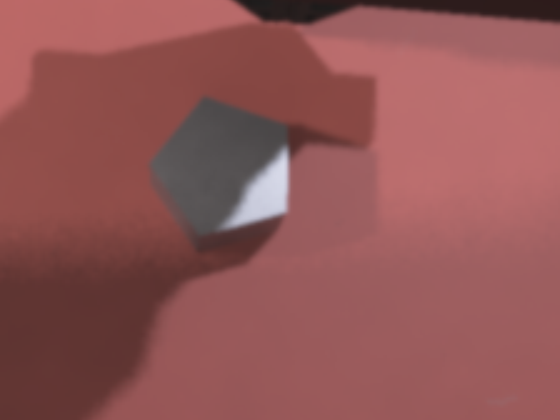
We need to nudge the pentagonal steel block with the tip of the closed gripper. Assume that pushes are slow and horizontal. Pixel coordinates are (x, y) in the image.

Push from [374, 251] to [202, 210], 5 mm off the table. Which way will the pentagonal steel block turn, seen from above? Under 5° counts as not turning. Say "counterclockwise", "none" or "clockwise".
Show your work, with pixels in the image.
In the image, it goes mostly left.
The center of mass is at [223, 177]. Projected to the push's height, it's at [222, 183].
The push's line passes below the center of mass.
Pushing left, below the center of mass, turns it clockwise.
Answer: clockwise
